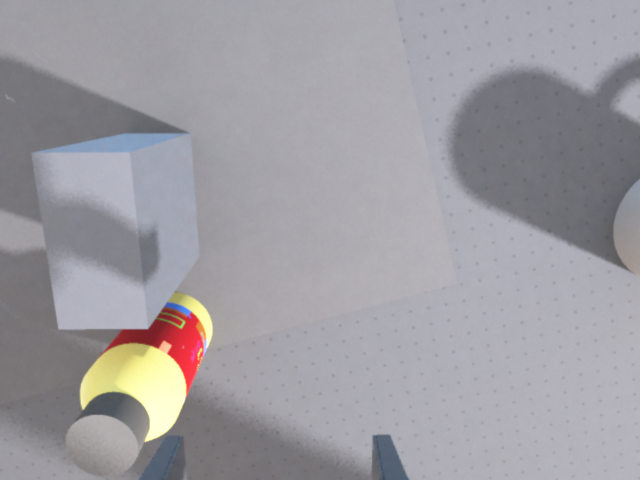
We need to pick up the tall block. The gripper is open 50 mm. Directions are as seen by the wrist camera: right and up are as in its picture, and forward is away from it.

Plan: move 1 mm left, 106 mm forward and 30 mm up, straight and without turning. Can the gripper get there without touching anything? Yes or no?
Yes
